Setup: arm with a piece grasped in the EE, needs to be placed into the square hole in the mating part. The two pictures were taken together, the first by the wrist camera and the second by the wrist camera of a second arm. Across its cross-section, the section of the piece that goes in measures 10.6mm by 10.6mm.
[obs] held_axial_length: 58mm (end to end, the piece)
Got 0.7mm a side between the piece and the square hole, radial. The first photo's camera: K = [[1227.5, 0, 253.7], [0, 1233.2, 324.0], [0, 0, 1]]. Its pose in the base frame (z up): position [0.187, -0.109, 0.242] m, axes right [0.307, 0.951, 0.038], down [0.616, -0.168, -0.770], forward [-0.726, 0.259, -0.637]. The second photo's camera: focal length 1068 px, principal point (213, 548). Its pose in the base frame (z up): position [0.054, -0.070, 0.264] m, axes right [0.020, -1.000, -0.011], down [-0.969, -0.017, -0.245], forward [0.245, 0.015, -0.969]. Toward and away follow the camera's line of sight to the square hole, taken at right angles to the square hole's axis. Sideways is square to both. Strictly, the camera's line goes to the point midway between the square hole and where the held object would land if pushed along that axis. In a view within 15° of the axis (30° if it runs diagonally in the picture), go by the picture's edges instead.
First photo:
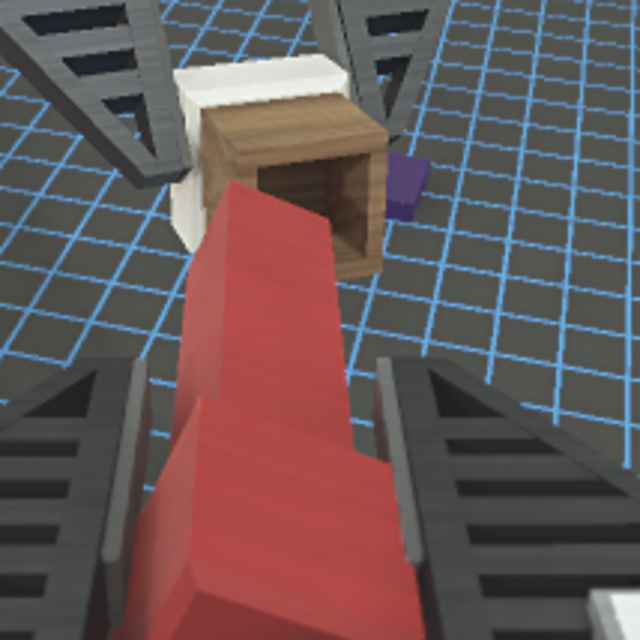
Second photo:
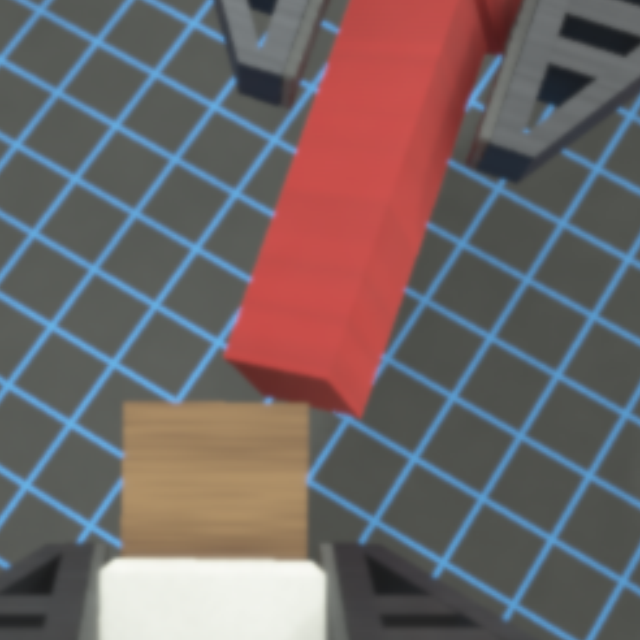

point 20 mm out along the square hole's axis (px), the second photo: (221, 209)
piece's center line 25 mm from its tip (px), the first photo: (257, 385)
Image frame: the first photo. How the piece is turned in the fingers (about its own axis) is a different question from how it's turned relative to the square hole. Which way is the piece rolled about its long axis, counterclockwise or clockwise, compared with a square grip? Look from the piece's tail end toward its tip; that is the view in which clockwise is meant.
clockwise
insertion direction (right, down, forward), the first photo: [-0.31, -0.46, 0.83]
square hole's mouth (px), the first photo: (313, 215)
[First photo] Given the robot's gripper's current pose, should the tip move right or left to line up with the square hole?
right
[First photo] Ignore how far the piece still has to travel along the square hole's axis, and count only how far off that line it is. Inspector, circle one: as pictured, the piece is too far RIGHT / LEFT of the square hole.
Left
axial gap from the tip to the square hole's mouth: 3.1 mm
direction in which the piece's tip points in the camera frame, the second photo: [-0.33, 0.94, -0.08]
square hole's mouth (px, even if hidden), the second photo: (218, 418)
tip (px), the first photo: (258, 244)
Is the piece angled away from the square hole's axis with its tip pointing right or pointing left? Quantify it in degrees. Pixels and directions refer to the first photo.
16.0 degrees right
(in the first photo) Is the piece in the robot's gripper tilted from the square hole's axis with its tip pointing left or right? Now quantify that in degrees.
16.0 degrees right
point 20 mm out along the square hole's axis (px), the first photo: (392, 302)
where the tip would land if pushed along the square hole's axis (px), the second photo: (293, 421)
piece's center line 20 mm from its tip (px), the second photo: (361, 195)
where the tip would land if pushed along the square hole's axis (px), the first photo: (248, 231)
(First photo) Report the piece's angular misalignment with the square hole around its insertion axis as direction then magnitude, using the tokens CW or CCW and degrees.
CW 24.1
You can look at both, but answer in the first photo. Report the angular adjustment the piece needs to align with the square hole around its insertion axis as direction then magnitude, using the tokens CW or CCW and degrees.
CCW 24.1
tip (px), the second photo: (293, 388)
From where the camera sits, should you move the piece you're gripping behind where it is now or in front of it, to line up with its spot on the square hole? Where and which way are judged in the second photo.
In front
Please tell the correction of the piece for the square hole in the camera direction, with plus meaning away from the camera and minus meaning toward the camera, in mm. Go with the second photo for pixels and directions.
-0.8 mm
